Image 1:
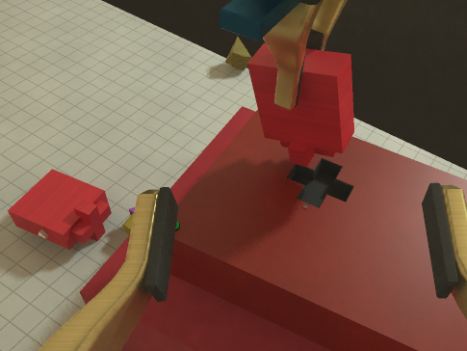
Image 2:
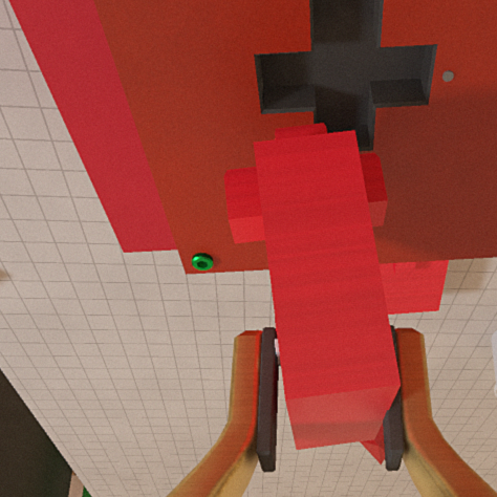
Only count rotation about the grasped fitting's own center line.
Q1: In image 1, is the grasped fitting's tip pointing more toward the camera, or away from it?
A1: Away
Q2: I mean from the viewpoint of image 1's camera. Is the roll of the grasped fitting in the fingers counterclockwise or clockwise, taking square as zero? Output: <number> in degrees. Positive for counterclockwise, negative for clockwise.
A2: -1
